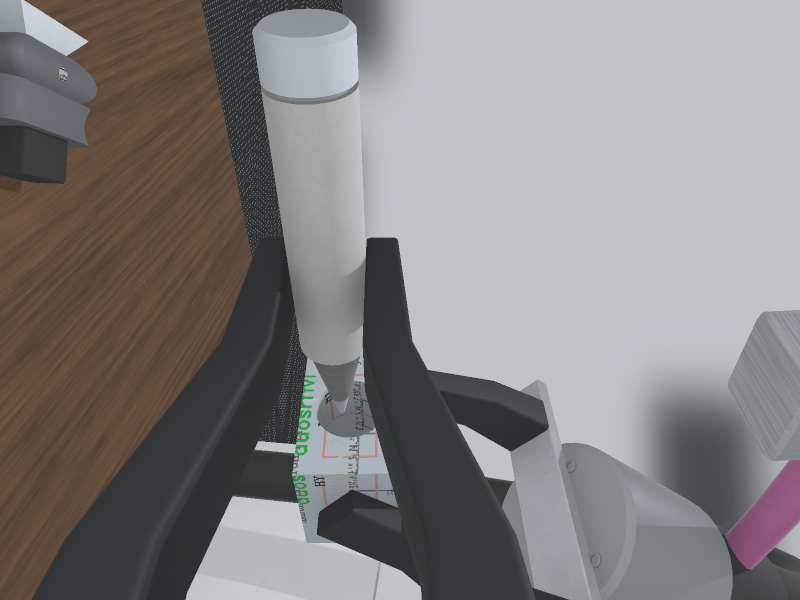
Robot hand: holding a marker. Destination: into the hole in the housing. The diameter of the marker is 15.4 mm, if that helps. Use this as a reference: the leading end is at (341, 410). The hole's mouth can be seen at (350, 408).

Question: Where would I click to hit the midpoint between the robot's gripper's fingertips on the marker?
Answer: (331, 266)
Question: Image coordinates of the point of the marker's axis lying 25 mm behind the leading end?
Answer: (335, 341)
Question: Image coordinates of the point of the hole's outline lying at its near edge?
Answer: (353, 437)
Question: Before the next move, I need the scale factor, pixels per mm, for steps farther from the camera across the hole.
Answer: 3.1
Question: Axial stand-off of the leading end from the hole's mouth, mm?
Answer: 6.4 mm
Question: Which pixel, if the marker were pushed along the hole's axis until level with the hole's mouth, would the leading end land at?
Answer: (343, 425)
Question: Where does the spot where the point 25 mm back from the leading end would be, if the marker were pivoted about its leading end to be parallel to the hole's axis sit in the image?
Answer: (335, 342)
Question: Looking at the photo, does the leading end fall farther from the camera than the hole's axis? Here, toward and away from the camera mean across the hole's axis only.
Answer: No
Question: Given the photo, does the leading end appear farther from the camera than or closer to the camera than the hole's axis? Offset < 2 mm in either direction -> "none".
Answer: Closer
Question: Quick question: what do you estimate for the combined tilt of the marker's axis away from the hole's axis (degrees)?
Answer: 1
